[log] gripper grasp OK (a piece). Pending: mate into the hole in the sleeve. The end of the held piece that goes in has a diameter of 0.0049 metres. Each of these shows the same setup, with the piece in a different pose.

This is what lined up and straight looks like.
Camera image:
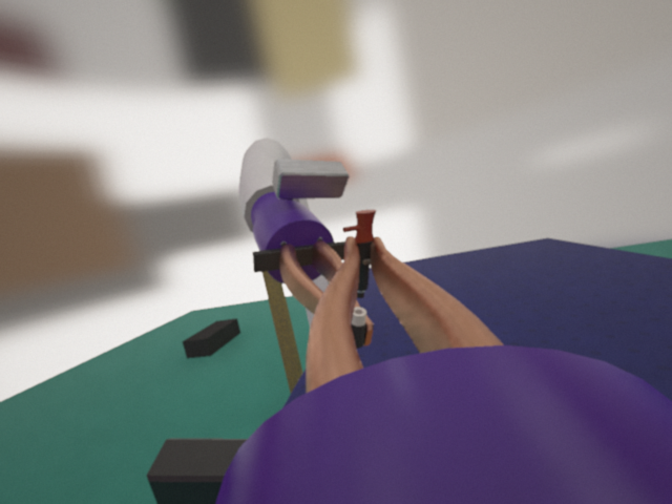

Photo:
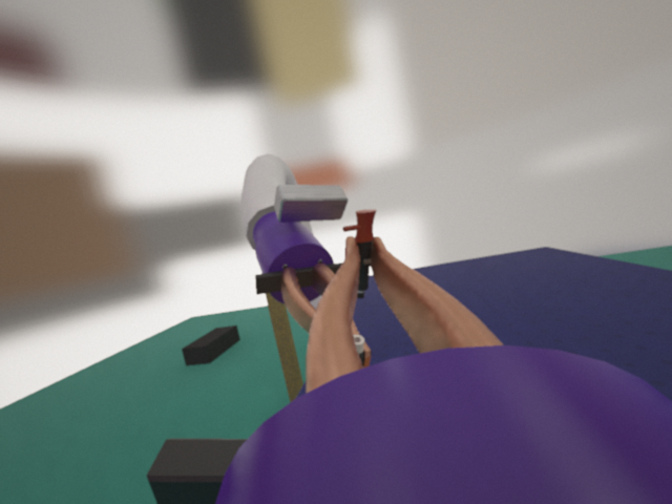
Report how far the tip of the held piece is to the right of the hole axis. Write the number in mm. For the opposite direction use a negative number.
-0.1
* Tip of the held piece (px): [360, 296]
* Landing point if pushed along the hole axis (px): [356, 341]
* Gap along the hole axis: 30.5 mm

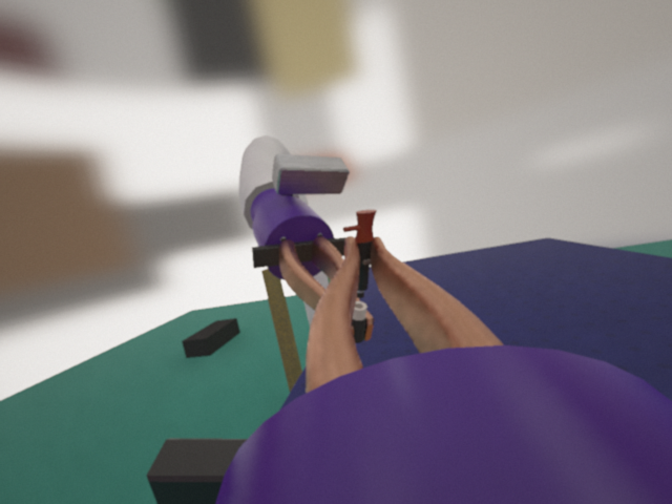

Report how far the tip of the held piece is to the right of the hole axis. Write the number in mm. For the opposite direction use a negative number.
0.0
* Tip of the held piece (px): [359, 296]
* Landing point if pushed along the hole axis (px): [358, 305]
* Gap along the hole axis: 6.2 mm

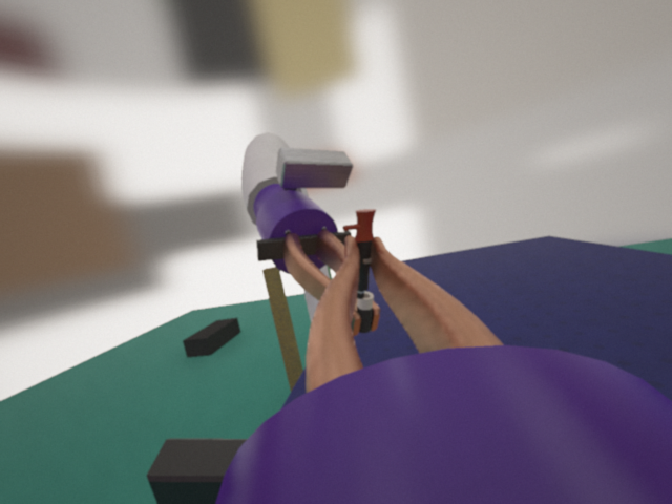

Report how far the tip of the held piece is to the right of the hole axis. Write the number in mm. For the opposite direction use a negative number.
-2.9
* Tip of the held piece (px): [360, 297]
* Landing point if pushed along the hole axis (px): [360, 298]
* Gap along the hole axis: 1.0 mm
